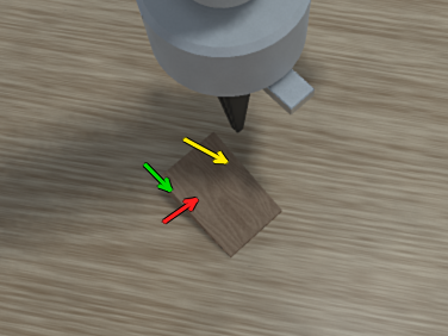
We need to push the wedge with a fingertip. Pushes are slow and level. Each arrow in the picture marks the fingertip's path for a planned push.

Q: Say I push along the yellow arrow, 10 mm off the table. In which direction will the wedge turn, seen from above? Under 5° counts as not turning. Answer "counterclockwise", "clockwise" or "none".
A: clockwise
